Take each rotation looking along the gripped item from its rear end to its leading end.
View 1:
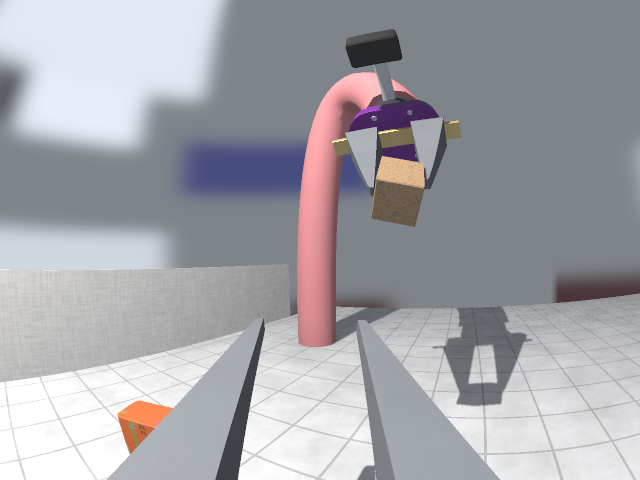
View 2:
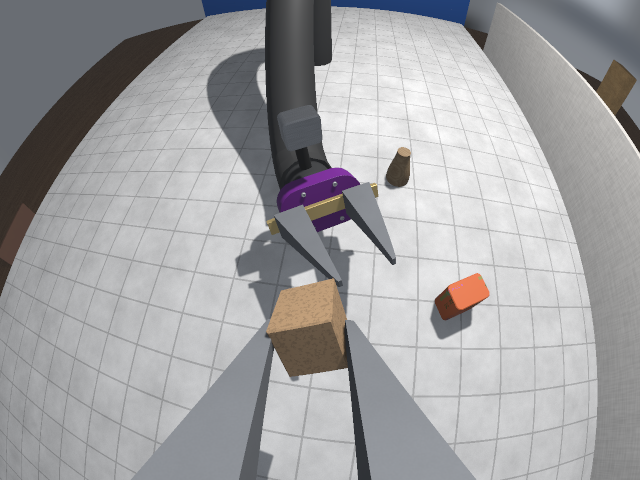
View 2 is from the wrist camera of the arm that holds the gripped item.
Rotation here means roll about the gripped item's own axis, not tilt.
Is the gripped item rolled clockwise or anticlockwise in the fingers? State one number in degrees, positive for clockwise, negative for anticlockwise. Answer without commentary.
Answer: -18
